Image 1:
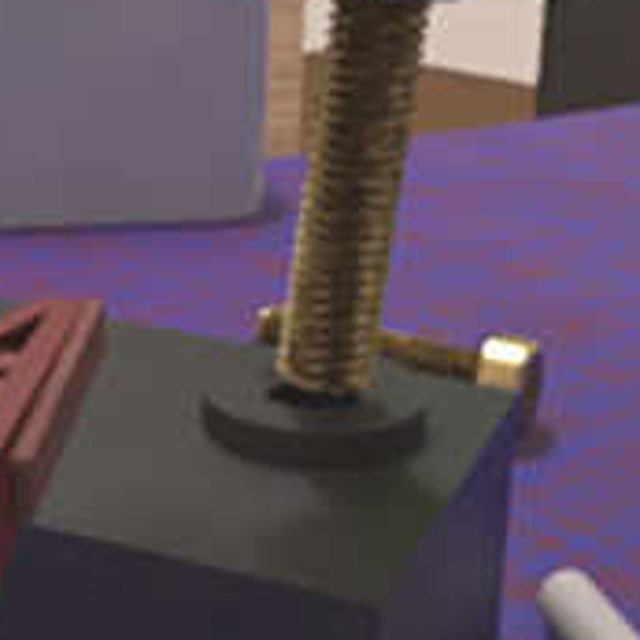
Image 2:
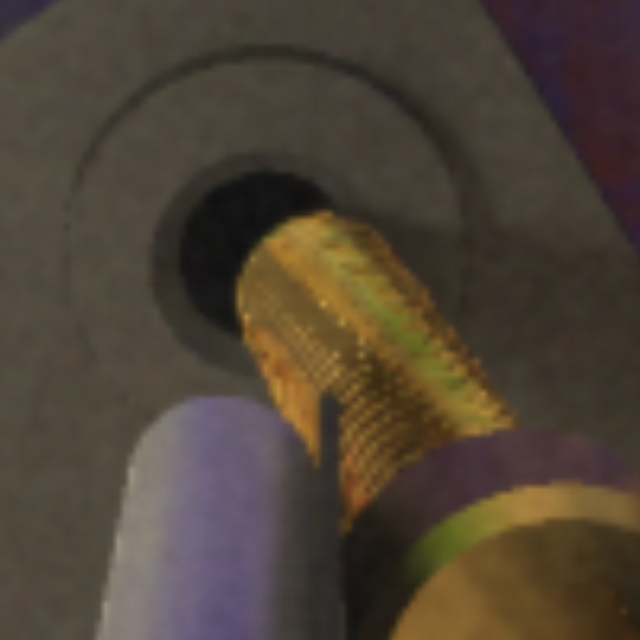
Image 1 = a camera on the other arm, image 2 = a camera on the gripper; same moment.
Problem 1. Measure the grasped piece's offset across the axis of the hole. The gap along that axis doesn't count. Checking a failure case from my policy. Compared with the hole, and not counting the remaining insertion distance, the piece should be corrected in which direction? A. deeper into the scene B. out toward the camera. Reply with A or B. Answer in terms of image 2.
B

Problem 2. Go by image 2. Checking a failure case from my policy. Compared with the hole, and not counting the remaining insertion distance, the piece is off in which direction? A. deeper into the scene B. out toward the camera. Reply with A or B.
A

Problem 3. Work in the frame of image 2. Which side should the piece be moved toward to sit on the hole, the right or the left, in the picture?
left

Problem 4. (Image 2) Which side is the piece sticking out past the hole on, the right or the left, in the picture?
right

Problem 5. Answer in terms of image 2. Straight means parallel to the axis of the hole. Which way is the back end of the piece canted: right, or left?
It's canted right.

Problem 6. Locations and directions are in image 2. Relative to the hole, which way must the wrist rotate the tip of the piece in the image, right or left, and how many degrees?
Right, 8 degrees

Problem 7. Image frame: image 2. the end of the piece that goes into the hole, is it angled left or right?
left
